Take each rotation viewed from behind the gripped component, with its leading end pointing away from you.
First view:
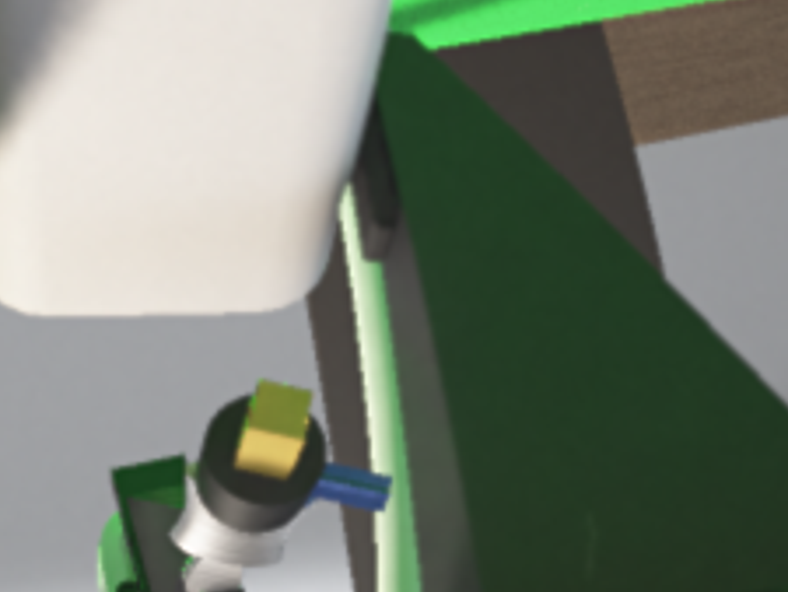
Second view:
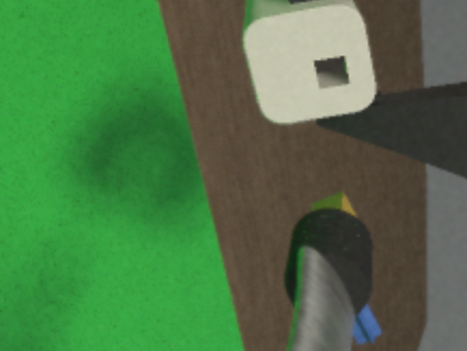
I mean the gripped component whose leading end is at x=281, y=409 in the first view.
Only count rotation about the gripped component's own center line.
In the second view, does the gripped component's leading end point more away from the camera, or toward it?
away
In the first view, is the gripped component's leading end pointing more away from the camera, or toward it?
toward
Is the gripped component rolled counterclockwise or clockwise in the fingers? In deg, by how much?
28° counterclockwise
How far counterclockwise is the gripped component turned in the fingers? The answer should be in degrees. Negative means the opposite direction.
28
